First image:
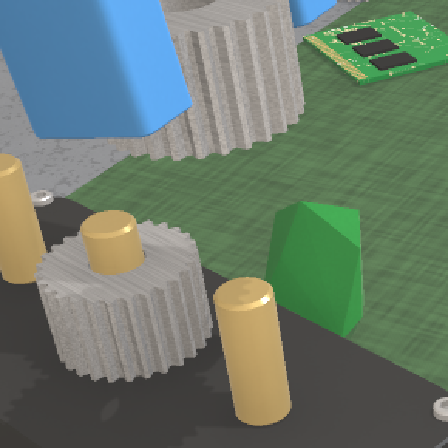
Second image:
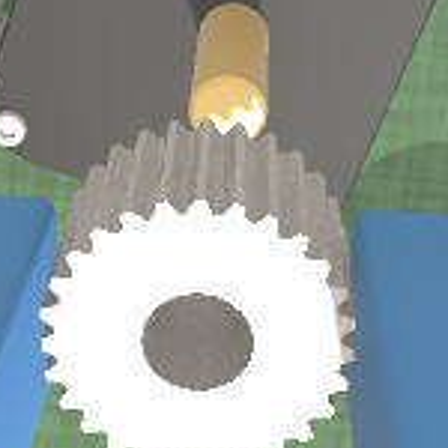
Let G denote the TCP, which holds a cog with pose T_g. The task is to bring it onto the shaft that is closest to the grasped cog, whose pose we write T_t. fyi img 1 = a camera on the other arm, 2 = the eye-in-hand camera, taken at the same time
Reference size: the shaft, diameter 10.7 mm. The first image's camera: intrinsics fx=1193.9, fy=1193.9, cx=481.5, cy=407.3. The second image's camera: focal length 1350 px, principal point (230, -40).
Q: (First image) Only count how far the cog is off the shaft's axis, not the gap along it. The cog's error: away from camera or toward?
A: Toward the camera.
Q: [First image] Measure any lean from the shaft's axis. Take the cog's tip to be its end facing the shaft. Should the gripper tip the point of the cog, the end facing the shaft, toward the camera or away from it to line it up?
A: Away from it
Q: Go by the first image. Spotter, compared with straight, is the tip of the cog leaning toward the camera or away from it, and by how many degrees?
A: Toward the camera, 2°
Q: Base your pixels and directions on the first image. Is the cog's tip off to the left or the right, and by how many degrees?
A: The right, 2°
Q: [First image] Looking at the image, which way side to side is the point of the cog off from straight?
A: Right
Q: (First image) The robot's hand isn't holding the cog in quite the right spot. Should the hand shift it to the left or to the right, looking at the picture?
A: It should shift it to the right.
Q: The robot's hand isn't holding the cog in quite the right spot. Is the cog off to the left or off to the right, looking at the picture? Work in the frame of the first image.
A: It's off to the left.
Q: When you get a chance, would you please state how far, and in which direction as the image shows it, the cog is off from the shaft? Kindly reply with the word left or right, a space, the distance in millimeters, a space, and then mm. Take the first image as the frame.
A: left 1.1 mm
